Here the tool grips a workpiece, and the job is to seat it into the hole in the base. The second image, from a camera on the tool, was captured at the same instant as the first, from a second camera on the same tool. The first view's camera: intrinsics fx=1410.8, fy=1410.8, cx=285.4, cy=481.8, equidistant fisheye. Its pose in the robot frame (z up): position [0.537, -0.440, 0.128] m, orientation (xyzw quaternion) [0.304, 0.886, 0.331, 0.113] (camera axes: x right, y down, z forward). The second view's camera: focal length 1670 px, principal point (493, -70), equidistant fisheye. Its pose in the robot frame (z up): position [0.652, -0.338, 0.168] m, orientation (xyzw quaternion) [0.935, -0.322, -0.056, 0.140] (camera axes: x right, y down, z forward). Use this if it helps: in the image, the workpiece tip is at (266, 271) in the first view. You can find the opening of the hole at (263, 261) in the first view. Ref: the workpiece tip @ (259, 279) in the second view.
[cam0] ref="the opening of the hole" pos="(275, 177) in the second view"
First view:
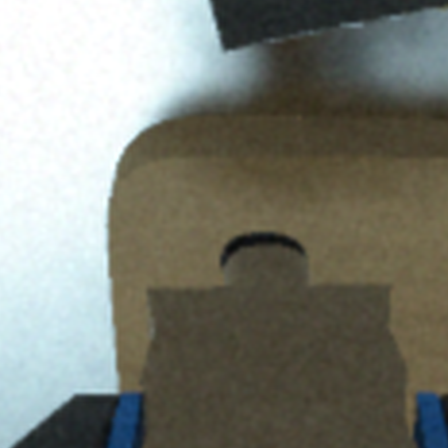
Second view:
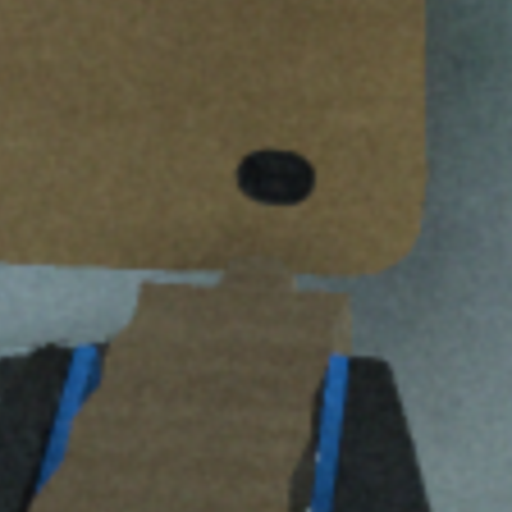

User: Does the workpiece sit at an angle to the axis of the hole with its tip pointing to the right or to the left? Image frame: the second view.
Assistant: right
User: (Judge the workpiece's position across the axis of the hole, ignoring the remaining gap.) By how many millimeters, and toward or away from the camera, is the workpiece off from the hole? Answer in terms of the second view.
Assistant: 6 mm away from the camera.
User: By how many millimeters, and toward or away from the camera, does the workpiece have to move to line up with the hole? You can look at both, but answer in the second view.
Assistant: 6 mm toward the camera.
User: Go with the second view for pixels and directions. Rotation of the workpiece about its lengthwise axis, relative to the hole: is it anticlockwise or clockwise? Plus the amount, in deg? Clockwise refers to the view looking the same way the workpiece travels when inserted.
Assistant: 0 degrees
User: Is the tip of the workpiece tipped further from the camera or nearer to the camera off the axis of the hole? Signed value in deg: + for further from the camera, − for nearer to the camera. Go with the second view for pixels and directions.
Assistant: -1
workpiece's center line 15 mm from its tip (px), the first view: (272, 370)
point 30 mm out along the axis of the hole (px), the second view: (231, 321)
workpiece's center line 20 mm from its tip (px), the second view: (220, 385)
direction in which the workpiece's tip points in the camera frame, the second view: [0.06, -0.30, 0.95]
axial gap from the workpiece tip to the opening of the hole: 12 mm
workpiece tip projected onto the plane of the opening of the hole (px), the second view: (274, 227)
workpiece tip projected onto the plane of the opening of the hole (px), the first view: (267, 208)
